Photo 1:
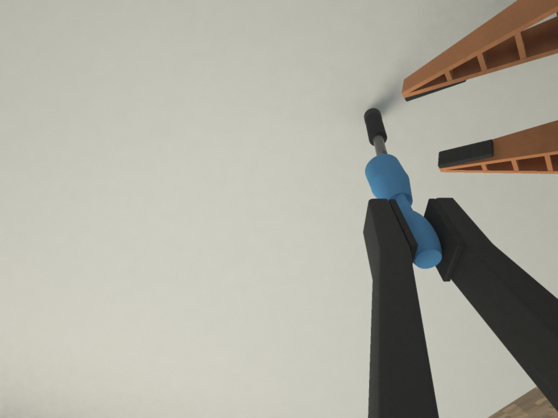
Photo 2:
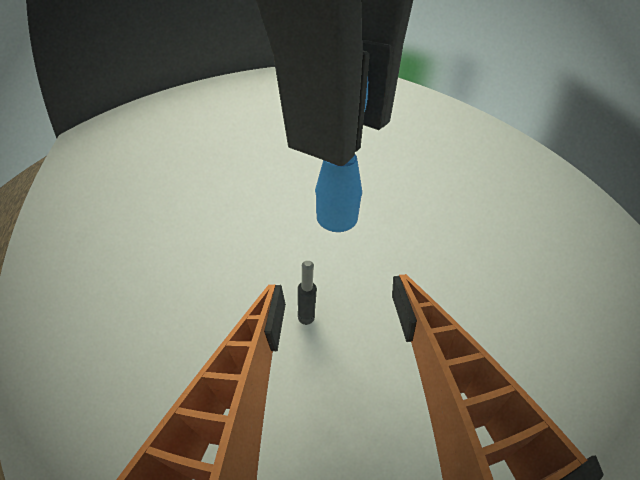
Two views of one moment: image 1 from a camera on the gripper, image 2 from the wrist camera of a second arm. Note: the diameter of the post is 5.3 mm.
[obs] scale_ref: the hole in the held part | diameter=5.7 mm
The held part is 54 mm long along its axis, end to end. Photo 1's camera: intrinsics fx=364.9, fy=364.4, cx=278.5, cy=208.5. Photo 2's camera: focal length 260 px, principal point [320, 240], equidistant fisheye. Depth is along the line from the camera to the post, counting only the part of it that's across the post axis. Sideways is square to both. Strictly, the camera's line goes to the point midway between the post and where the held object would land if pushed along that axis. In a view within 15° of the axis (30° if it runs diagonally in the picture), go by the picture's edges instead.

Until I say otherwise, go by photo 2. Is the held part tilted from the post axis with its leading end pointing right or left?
Right
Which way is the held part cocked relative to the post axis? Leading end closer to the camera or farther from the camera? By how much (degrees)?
7° farther
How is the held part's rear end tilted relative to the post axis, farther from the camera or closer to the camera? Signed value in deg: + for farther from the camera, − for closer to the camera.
-7
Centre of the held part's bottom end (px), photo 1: [382, 169]
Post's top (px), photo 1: [382, 156]
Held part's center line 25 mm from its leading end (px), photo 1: [399, 203]
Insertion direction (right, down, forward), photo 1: [0.11, -0.59, 0.80]
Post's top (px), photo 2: [307, 263]
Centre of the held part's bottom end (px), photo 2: [337, 216]
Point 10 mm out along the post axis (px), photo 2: [308, 247]
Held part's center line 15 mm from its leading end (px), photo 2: [339, 183]
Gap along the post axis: 27.6 mm
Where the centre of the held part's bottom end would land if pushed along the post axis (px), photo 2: [330, 265]
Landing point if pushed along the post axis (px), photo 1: [375, 139]
